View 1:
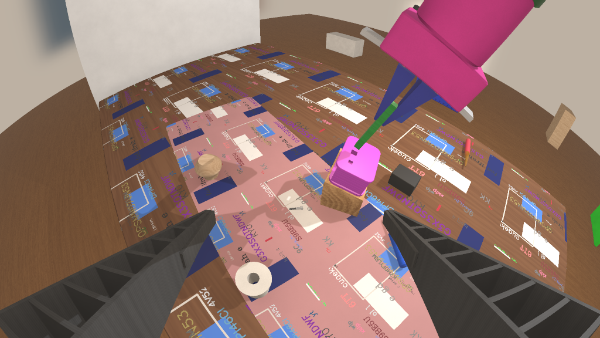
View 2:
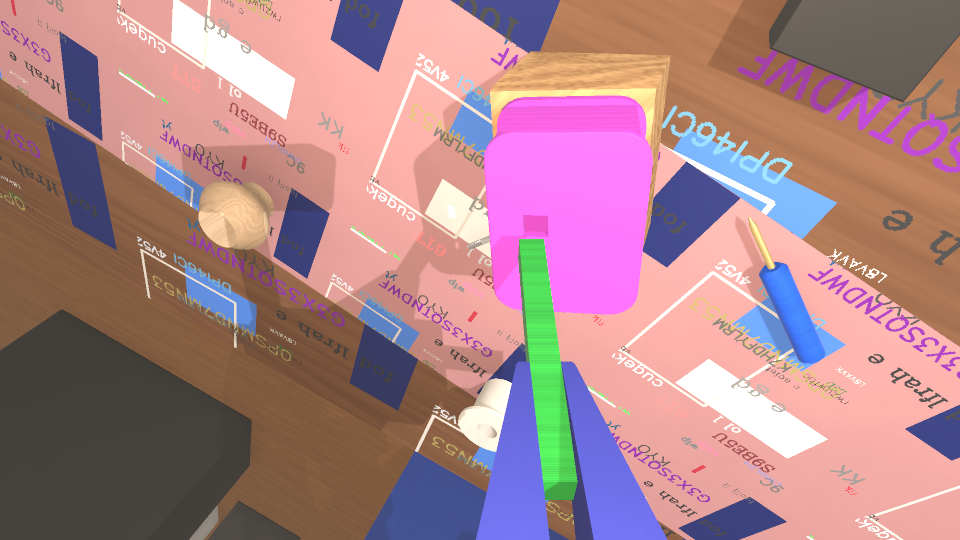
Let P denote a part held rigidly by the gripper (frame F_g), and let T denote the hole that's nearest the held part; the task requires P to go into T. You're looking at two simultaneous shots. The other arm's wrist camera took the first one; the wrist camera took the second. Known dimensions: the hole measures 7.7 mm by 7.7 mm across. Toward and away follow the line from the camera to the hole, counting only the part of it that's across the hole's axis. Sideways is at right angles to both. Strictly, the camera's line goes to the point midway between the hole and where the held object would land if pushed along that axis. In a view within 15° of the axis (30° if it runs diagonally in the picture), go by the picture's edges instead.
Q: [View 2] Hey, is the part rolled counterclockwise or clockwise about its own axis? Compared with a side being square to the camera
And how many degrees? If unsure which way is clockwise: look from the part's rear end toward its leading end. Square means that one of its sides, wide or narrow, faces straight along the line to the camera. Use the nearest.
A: 8° clockwise
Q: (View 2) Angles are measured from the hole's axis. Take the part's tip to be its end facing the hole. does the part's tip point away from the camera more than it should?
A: no
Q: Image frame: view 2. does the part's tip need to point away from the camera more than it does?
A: yes
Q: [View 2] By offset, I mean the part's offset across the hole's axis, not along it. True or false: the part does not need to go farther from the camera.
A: True
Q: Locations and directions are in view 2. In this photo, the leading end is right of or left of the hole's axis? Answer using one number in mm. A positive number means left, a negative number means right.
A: 0.2
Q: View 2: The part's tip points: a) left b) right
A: a
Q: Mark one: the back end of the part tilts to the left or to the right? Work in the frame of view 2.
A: right
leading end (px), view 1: [357, 146]
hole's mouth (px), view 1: [354, 152]
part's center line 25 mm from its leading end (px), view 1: [368, 133]
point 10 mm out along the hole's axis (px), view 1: [357, 146]
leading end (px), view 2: [530, 248]
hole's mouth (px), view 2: [535, 226]
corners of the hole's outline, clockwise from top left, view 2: [522, 215], [548, 215], [548, 237], [523, 236]
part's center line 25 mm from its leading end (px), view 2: [537, 310]
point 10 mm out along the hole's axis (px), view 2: [532, 244]
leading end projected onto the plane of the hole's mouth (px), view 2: [534, 228]
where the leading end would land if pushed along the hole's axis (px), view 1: [353, 153]
